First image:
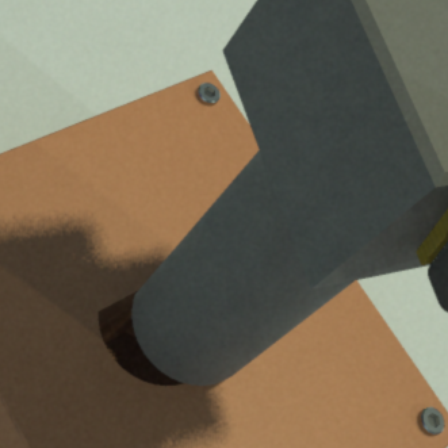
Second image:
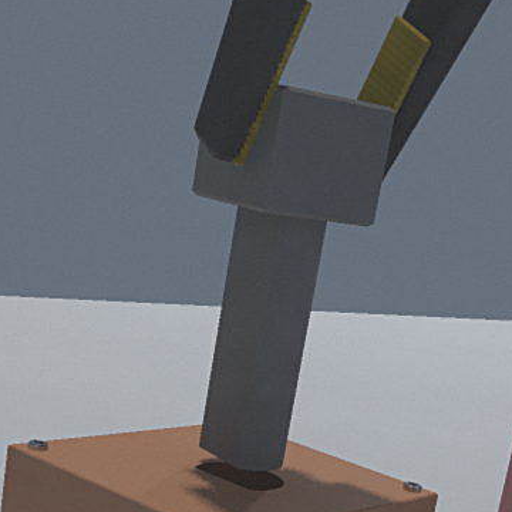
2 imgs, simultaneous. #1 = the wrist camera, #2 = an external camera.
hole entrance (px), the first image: (161, 320)
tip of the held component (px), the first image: (194, 320)
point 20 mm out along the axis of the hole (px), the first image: (199, 279)
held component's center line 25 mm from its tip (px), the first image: (248, 268)
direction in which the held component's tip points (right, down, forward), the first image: [-0.36, 0.52, 0.77]
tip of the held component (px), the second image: (238, 457)
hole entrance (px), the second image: (239, 475)
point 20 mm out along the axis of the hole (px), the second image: (251, 403)
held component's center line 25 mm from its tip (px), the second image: (254, 366)
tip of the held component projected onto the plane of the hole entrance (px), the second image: (236, 470)
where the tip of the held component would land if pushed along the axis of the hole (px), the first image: (187, 327)
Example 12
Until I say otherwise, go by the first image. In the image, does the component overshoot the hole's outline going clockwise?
Yes.
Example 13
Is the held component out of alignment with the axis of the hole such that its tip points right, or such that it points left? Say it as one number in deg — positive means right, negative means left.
0
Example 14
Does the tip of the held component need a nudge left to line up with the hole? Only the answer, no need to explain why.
yes
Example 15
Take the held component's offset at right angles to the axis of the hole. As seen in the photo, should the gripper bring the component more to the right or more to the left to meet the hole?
It should bring it more to the left.
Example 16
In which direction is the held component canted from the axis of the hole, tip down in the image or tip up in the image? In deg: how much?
0°
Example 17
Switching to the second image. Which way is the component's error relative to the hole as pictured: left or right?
Left
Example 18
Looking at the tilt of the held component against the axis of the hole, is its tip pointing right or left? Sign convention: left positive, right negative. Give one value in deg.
0
